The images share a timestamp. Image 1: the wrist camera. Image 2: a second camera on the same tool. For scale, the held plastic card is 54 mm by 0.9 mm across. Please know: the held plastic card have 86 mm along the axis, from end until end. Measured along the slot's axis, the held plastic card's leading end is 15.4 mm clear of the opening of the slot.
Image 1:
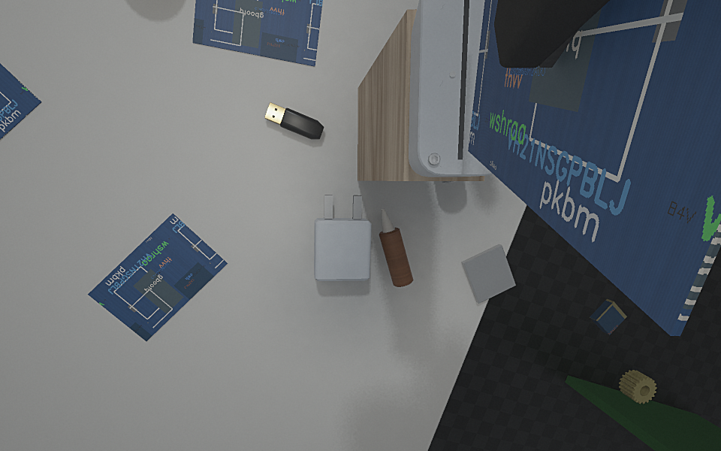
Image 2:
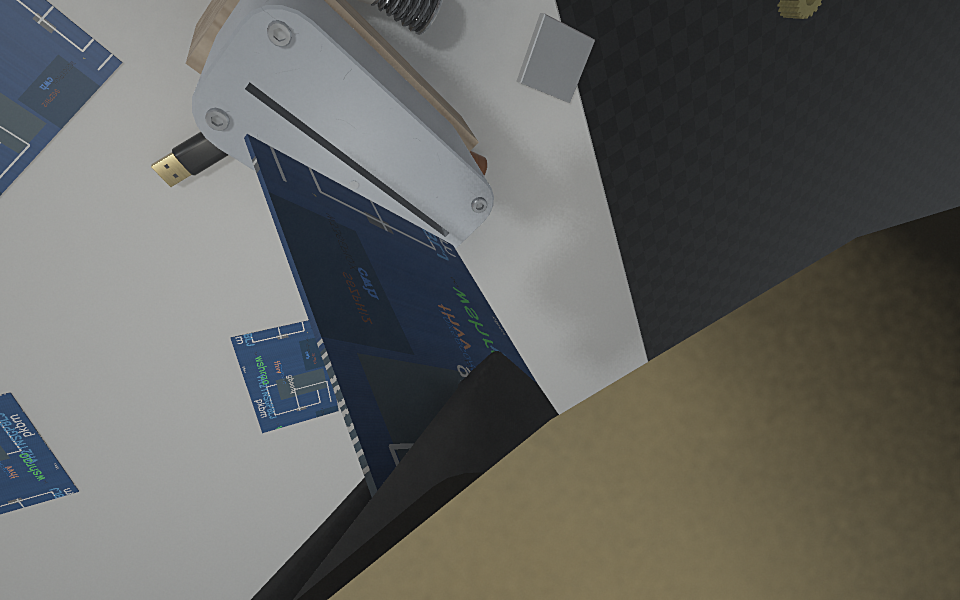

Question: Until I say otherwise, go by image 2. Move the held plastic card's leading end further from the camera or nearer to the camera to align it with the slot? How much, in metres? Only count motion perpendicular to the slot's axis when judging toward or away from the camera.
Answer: 0.0012 m further
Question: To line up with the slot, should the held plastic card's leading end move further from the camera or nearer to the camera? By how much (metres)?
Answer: 0.0012 m further
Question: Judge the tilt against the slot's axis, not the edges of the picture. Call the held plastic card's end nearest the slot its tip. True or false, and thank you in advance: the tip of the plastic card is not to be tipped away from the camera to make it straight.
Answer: False
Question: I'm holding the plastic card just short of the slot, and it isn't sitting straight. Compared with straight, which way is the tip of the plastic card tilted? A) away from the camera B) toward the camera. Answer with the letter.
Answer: B
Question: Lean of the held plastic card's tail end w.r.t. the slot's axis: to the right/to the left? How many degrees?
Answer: 10 degrees right
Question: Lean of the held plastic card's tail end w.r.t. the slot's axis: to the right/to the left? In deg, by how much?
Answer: 10 degrees right
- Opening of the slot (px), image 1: (463, 74)
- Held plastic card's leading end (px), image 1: (480, 55)
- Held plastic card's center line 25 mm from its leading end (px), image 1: (509, 50)
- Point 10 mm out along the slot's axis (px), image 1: (471, 64)
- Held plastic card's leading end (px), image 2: (372, 203)
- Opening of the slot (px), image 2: (364, 172)
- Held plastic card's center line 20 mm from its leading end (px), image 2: (409, 275)
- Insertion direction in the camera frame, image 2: [-0.28, -0.66, 0.70]
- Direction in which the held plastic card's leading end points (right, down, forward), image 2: [-0.44, -0.75, 0.49]
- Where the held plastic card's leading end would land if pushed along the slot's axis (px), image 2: (363, 167)
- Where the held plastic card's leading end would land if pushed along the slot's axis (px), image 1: (466, 71)
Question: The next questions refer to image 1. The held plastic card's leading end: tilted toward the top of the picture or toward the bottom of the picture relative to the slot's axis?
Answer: Up
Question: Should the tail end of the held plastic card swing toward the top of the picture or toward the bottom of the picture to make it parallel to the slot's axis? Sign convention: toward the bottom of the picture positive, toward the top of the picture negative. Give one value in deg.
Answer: -16
